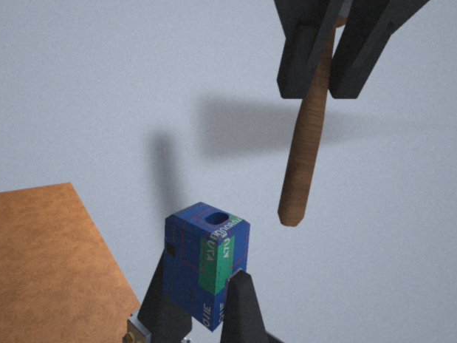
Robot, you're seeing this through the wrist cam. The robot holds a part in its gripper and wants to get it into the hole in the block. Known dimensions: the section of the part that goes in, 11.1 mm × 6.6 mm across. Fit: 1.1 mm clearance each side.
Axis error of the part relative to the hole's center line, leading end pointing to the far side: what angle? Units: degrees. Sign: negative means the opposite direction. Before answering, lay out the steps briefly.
If it were straight, the part would be seen about 64° from end-on
It's seen about 71° from end-on
Its back end leans 71 - 64 = 7° to the far side, so its leading end points to the near side
=> -7
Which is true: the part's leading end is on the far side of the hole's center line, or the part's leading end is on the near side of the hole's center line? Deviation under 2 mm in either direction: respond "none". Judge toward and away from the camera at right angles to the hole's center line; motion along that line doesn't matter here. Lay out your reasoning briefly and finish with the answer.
Leading end at (288,224), hole at (217,218)
Gap along the axis ≈ 9.6 mm
Pushed straight in, it lands at (286,247)
Its miss has a component of 18.3 px to the near side
Scale that way ≈ 1.19 px/mm
Offset = 18.3 / 1.19 = 15.4 mm
=> near side
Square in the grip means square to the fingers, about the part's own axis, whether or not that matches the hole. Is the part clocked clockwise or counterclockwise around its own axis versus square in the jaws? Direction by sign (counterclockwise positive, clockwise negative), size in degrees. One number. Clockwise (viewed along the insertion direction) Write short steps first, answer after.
Across its leading end, its midline runs from (281,224) to (295,224)
Square in the fingers, that would run from (280,222) to (296,225)
So it's rolled about 21° counterclockwise
=> +21
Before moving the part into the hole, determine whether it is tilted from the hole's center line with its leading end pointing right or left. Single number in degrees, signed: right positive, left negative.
-6
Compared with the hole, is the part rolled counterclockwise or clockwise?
clockwise
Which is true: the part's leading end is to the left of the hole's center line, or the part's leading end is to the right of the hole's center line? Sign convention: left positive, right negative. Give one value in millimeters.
-30.3
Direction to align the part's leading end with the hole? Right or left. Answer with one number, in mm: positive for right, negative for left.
-30.3
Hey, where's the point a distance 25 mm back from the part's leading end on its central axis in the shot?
(301,162)
